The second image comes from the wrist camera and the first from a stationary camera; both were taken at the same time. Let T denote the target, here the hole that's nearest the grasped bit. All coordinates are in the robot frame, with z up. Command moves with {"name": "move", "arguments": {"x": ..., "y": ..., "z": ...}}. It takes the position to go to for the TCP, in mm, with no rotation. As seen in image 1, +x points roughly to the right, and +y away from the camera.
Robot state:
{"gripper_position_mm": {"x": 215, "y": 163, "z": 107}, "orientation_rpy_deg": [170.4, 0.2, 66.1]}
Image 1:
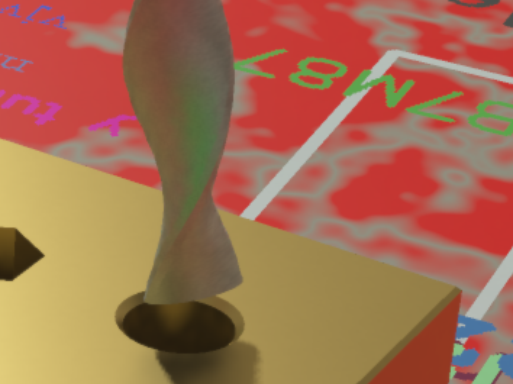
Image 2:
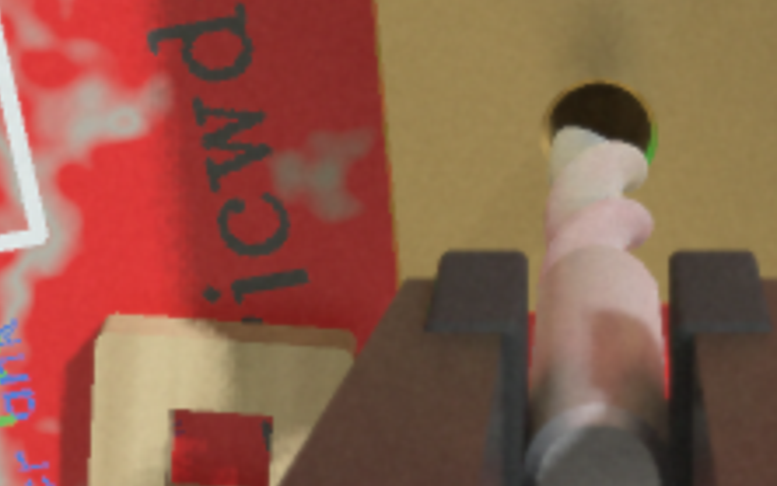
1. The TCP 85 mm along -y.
{"name": "move", "arguments": {"x": 215, "y": 78, "z": 107}}
